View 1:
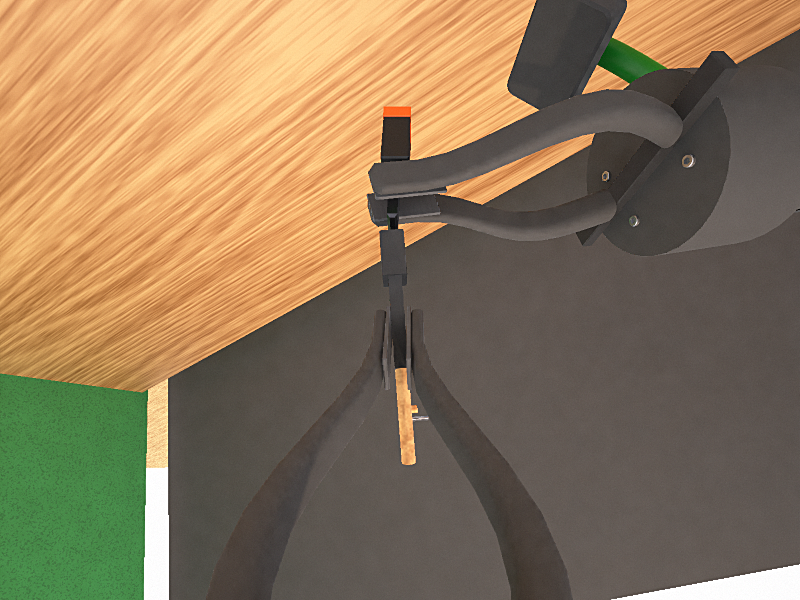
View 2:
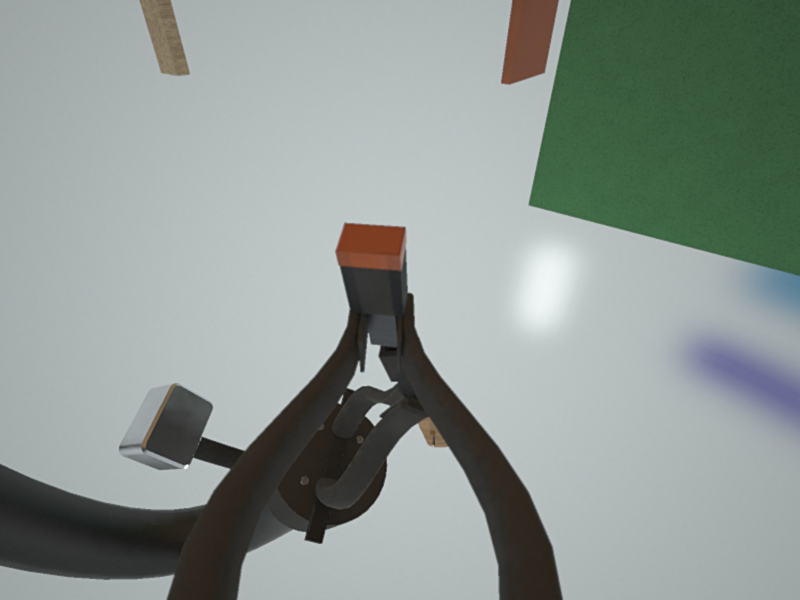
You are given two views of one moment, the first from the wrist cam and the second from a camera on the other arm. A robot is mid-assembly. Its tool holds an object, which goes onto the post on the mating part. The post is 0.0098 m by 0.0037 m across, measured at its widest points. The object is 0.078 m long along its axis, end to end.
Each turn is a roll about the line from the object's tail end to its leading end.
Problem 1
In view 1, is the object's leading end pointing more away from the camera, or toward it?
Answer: Away
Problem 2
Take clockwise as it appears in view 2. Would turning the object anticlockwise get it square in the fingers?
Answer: No
